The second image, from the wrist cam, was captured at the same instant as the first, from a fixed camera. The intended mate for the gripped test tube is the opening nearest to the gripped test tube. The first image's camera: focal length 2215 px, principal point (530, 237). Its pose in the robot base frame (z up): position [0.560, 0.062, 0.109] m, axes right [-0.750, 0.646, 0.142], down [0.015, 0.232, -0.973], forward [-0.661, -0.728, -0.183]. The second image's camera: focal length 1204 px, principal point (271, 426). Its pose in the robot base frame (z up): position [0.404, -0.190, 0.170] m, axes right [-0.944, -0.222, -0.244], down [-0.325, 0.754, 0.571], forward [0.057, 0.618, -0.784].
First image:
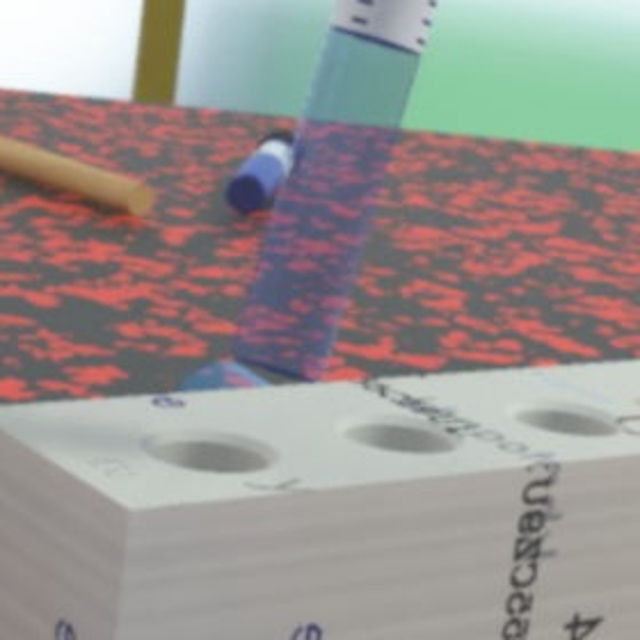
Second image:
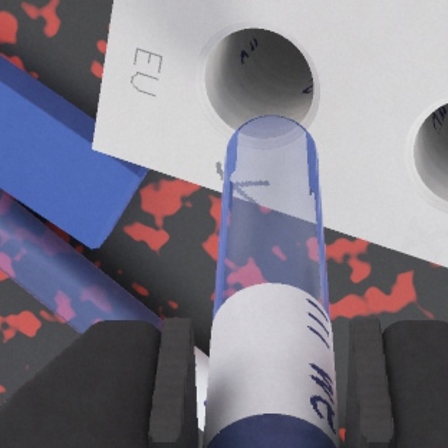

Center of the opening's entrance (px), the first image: (210, 450)
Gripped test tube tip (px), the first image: (274, 369)
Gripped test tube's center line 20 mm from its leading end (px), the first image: (328, 195)
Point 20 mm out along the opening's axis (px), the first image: (231, 273)
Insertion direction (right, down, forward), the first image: [-0.14, 0.97, 0.18]
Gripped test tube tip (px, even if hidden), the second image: (271, 156)
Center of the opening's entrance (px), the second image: (256, 87)
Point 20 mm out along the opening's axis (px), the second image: (208, 154)
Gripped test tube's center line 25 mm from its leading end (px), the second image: (271, 264)
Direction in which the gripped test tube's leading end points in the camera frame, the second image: [0.00, -0.60, 0.80]
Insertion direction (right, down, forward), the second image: [0.24, -0.57, 0.78]
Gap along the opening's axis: 9.8 mm
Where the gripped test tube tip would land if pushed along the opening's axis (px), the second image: (291, 123)
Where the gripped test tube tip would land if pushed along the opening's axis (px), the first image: (264, 455)
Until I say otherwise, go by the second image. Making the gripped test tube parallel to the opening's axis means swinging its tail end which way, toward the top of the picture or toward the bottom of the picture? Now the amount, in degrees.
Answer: 1° up
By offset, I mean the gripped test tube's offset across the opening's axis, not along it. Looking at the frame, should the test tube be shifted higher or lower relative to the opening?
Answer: Higher
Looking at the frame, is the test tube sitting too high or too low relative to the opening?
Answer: Too low
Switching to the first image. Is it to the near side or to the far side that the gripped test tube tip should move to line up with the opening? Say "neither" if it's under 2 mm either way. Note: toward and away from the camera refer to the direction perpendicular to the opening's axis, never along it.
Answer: neither
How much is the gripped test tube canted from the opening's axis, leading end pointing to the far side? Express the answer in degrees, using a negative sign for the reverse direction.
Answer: -10
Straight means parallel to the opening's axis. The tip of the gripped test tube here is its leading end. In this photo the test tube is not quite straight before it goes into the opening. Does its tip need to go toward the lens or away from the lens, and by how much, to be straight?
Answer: Away from the lens, 10°
